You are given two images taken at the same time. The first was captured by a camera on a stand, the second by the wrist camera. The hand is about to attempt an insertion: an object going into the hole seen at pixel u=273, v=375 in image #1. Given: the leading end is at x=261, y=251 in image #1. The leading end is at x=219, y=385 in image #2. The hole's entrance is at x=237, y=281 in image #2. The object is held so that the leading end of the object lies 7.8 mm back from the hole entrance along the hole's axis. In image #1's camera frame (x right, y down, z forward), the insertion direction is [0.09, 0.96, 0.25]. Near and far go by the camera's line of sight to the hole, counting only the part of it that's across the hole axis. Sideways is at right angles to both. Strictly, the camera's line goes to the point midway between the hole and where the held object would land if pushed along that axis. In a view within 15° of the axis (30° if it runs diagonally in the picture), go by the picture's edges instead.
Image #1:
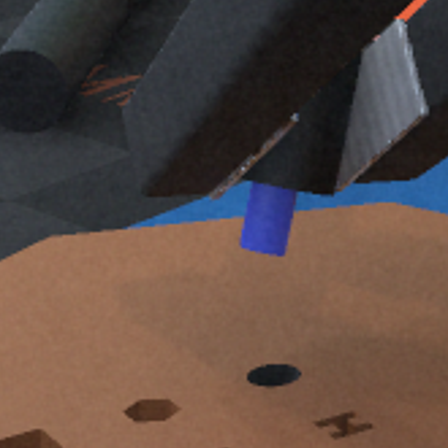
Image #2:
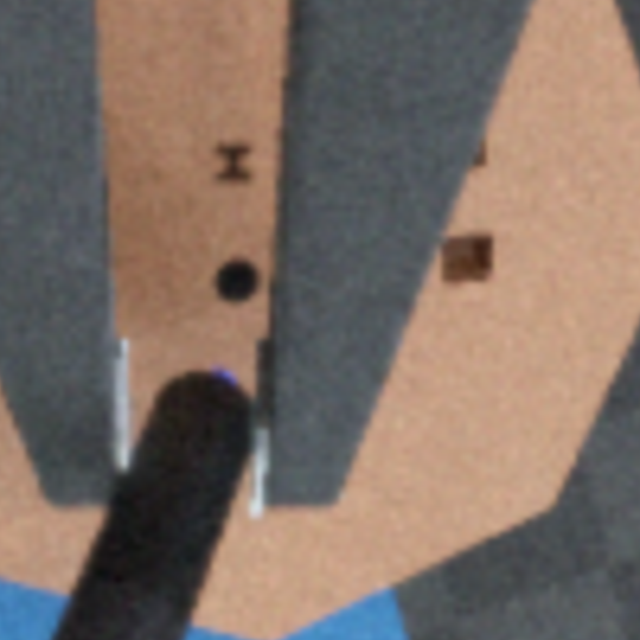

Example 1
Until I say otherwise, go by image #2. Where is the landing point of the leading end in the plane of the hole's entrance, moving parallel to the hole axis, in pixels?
x=205, y=353

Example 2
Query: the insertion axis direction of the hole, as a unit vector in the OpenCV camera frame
[-0.16, -0.50, 0.85]

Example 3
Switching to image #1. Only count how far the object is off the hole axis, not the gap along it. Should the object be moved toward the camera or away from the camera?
toward the camera

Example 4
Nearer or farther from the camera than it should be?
farther

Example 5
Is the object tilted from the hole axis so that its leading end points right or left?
Left

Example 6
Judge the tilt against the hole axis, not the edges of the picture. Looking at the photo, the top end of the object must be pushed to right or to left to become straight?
left

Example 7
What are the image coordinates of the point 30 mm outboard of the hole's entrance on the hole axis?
x=244, y=28

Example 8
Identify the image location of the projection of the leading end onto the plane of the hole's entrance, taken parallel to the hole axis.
x=269, y=337

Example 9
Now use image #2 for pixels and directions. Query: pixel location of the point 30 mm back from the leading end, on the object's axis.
x=143, y=578

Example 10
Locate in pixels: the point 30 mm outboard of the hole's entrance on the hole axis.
x=303, y=410

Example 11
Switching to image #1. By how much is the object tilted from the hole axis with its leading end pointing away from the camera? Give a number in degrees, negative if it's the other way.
-18

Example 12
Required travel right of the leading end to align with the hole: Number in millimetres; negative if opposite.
0.1

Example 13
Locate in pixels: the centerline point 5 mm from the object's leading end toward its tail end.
x=273, y=193

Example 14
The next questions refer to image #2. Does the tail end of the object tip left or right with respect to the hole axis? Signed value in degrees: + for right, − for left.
-24

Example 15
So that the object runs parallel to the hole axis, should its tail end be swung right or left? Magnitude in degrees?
Right, 24°
